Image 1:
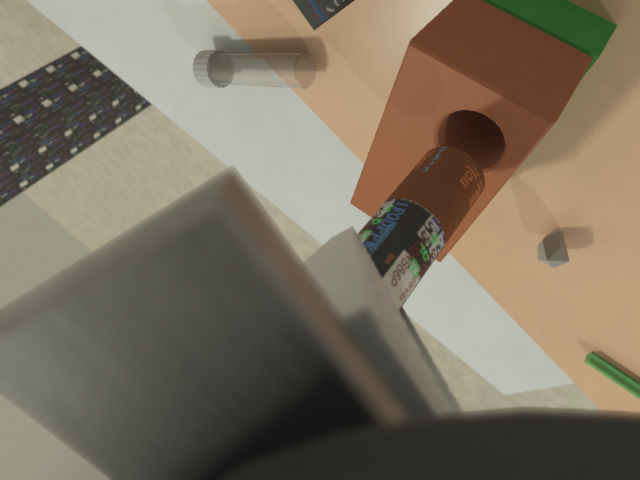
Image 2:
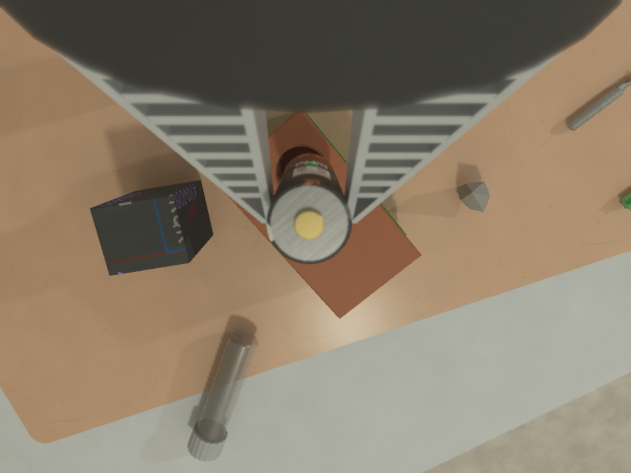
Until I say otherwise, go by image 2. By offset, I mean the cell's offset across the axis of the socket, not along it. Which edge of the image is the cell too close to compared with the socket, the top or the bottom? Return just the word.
bottom
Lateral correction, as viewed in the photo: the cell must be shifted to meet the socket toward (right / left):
Left
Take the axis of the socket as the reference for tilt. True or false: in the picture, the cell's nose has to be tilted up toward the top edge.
False
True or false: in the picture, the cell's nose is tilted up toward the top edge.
True
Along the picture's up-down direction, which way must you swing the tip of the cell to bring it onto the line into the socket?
Downward
